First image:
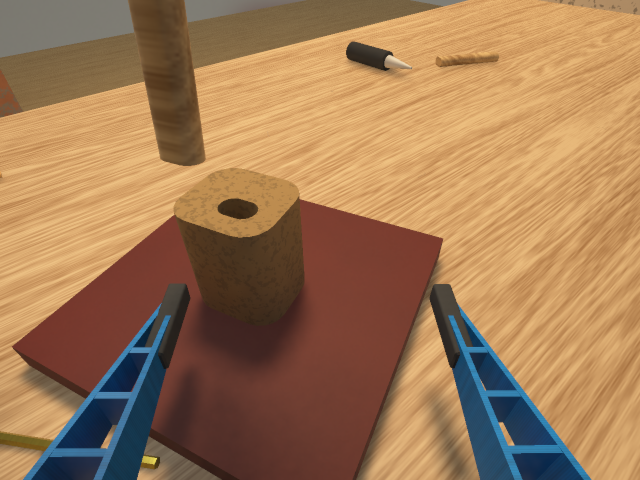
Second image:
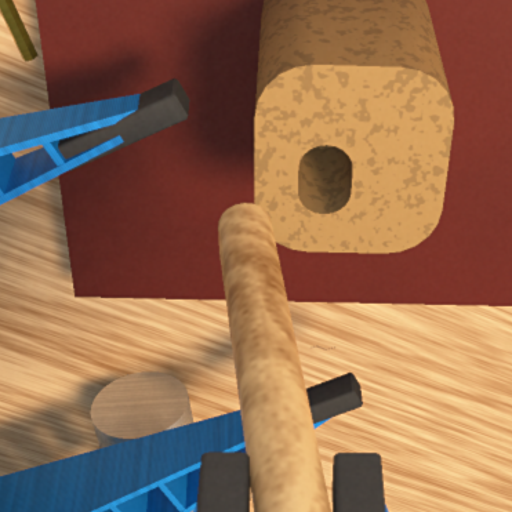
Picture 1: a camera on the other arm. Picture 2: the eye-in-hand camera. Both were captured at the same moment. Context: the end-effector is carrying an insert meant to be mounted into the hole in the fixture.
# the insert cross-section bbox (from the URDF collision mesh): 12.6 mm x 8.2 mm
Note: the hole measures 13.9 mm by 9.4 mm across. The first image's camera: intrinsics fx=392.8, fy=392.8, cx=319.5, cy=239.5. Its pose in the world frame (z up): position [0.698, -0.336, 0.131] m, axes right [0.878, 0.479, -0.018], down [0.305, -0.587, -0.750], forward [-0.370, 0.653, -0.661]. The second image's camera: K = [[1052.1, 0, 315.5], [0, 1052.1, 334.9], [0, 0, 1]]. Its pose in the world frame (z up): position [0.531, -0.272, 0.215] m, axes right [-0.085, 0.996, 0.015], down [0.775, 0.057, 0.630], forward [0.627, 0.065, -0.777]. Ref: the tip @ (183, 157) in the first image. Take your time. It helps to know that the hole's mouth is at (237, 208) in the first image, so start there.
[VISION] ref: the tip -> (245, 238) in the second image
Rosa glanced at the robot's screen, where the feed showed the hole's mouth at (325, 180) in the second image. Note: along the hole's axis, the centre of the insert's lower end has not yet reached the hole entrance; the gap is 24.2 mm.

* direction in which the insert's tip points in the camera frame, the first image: [-0.04, 0.82, 0.57]
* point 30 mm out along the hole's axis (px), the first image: (220, 120)
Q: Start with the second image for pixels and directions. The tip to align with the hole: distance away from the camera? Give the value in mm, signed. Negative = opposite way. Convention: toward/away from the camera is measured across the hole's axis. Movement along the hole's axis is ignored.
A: 3.9
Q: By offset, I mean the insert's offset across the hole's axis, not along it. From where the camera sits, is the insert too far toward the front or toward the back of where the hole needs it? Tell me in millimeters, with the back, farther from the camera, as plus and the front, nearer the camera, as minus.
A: -3.9 mm
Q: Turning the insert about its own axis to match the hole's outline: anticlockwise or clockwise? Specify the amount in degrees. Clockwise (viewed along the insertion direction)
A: 1 degree clockwise
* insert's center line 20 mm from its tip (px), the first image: (169, 77)
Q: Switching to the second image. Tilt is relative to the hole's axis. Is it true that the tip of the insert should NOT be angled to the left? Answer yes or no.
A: yes
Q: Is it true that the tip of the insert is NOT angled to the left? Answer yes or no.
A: no
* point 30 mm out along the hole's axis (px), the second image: (329, 281)
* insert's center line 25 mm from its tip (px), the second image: (262, 340)
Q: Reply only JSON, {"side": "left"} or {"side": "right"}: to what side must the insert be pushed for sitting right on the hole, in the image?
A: {"side": "right"}
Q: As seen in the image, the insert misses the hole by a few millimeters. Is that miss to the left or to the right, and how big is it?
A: To the left, 13.0 mm
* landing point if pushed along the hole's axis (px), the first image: (202, 228)
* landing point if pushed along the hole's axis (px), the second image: (250, 159)
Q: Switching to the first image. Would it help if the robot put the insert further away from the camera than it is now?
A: Yes
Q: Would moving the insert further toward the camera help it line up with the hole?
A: No
